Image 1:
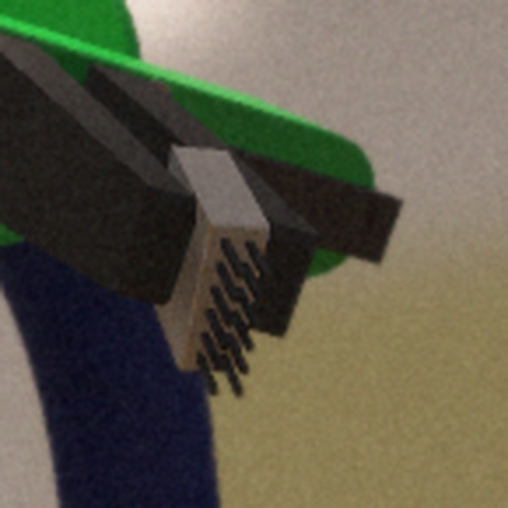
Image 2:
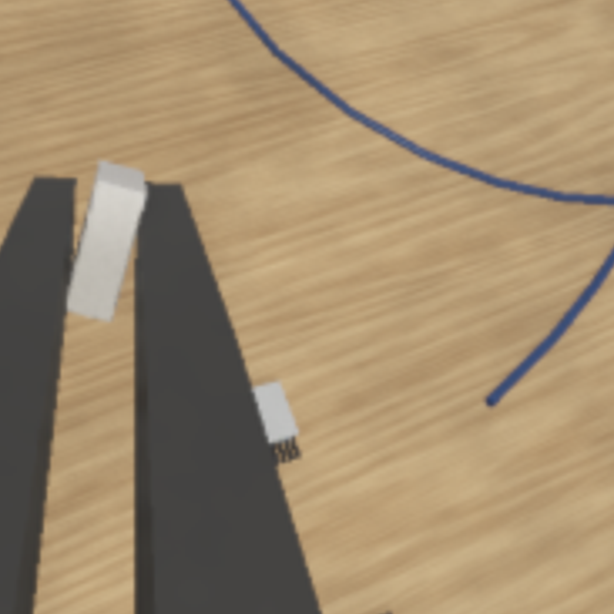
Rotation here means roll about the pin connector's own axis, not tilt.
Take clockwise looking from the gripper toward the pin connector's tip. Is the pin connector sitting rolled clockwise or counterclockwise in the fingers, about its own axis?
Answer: Clockwise

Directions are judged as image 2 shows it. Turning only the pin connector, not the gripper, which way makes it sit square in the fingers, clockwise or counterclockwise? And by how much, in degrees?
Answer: 12° counterclockwise

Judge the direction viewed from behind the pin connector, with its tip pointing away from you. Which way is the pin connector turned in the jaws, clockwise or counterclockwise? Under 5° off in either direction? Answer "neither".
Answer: Clockwise
